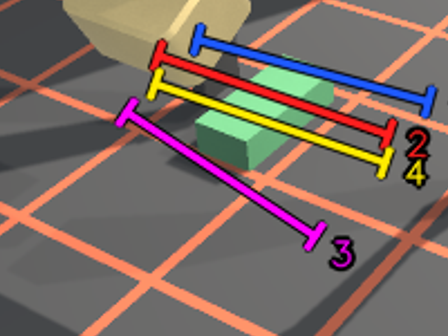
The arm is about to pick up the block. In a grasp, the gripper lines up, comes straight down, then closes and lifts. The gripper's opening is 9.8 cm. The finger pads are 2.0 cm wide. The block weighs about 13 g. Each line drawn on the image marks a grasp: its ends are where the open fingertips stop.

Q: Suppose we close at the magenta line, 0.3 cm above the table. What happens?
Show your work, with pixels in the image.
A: Open fingertips: (126, 112) and (315, 236)
Way in: clear.
The fingers overlap it by 0.9 cm from their tips.
They meet a corner or a slope.
That's too steep for friction to hold.
Answer: It slips out as the fingers close.
